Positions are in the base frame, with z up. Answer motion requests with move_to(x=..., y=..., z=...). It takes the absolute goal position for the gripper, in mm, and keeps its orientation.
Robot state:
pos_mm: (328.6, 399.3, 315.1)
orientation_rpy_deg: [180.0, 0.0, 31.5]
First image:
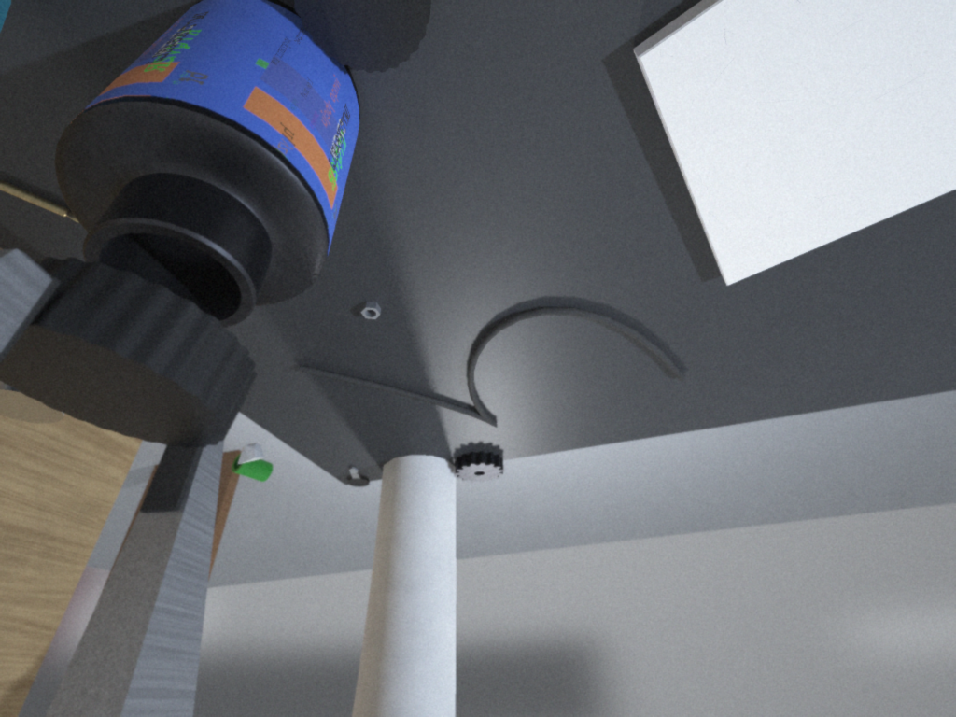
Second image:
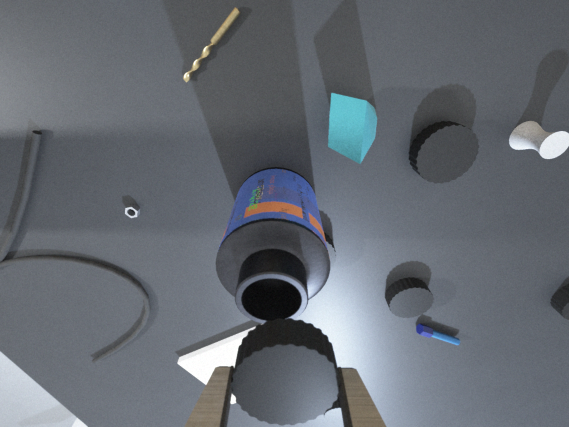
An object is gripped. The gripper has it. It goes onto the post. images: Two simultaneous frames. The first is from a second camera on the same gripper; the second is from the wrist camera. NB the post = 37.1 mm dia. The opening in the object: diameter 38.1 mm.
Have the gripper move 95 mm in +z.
move_to(x=328.6, y=399.3, z=410.1)
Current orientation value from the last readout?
[180.0, 0.0, 31.5]
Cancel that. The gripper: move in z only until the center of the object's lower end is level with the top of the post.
move_to(x=328.6, y=399.3, z=291.0)
